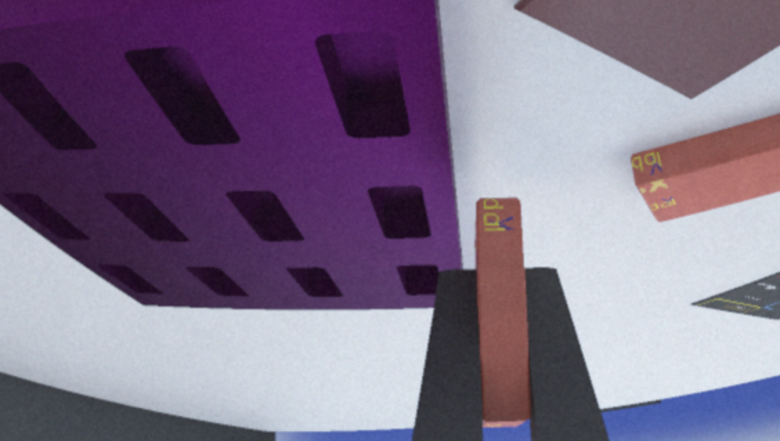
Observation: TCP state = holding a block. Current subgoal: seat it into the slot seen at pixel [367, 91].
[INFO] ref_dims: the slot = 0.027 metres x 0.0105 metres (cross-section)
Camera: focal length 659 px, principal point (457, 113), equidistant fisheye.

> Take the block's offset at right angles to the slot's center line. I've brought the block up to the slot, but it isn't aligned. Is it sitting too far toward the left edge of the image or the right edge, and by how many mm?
The right edge, 21 mm
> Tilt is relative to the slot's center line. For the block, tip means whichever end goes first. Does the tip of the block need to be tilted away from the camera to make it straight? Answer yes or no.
yes
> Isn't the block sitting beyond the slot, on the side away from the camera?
Yes
